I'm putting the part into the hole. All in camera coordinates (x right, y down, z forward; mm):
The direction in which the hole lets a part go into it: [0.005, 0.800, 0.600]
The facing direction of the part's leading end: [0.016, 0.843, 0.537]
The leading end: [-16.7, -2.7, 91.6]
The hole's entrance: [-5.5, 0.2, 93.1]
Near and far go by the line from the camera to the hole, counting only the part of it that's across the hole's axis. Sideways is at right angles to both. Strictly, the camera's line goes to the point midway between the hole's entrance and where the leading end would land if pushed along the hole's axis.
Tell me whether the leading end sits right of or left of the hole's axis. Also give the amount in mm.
left, 11 mm

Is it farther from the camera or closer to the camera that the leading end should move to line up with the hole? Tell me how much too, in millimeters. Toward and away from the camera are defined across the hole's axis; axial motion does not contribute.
closer, 2 mm

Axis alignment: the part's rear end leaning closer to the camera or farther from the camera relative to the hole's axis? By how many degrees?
farther, 4.4 degrees
